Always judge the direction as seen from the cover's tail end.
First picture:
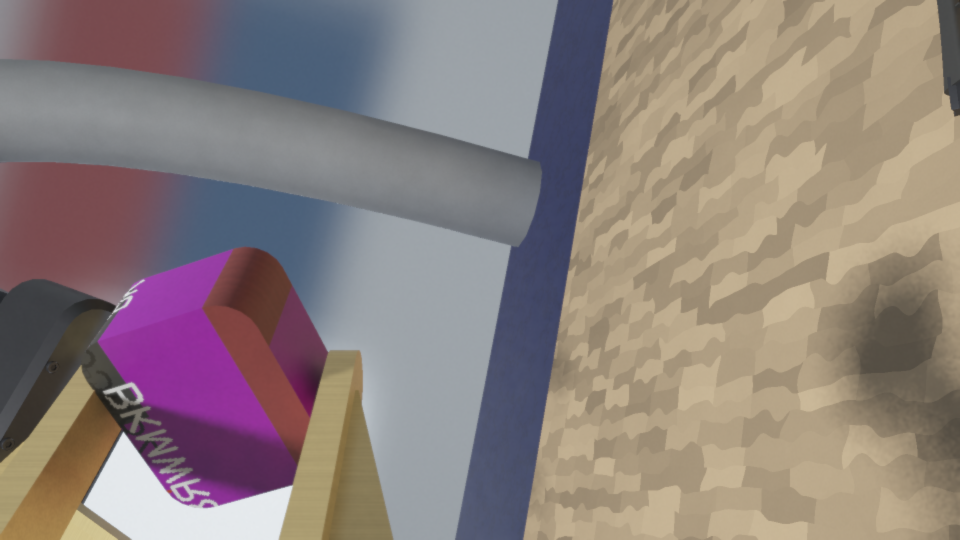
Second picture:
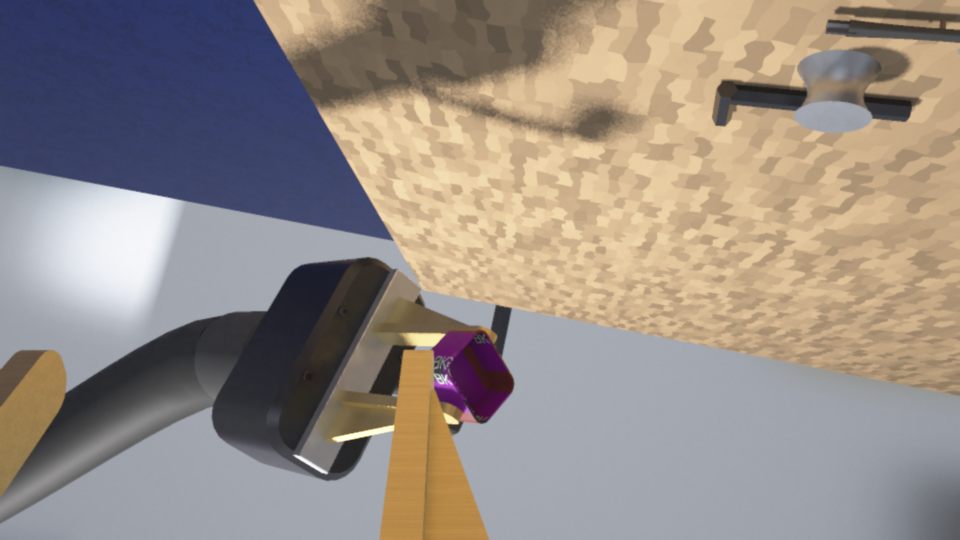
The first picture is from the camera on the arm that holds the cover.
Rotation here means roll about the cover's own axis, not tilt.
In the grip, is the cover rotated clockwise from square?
no
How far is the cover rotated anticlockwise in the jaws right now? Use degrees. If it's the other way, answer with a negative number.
+20
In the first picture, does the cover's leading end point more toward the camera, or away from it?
away
